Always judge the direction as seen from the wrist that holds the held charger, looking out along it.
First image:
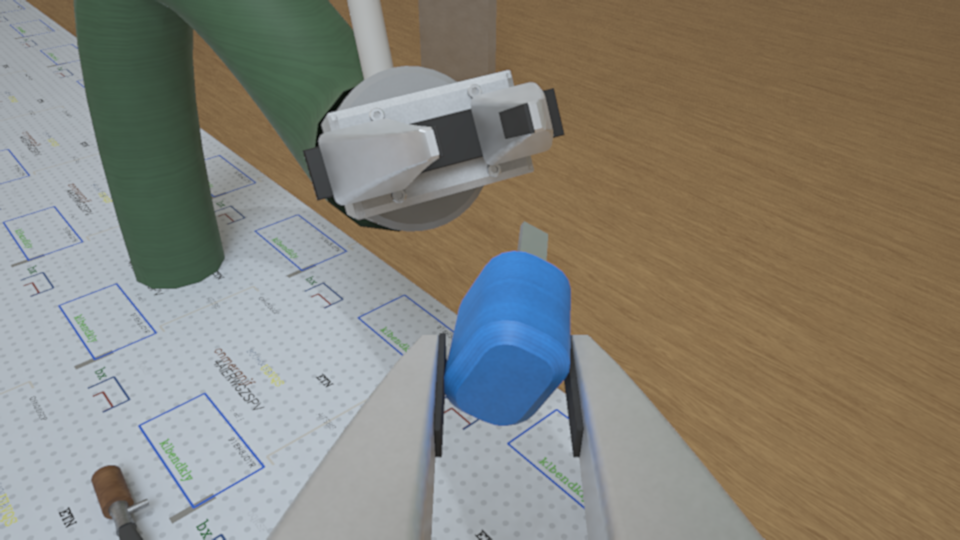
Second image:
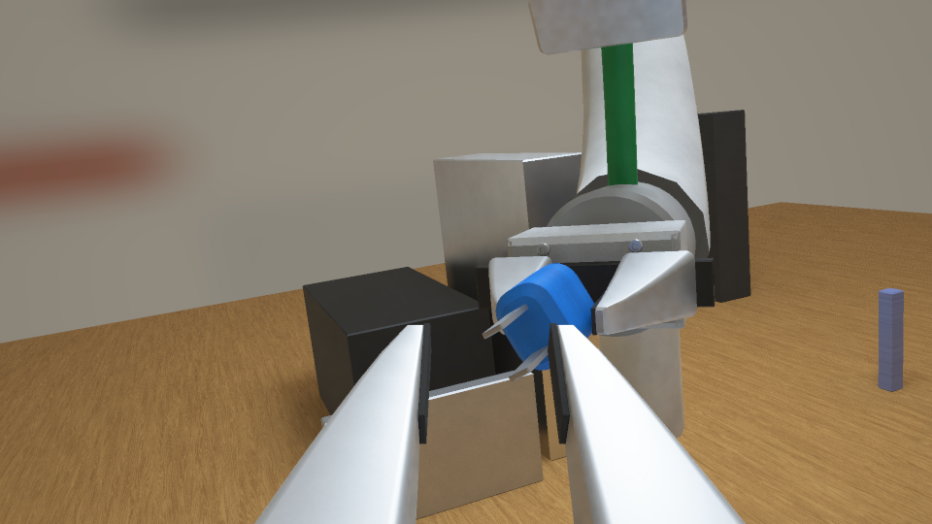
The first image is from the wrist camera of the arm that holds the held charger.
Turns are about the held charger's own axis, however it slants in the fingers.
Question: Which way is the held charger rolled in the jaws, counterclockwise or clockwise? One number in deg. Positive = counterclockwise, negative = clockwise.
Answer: -28

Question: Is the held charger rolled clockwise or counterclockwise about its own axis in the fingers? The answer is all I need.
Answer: Clockwise
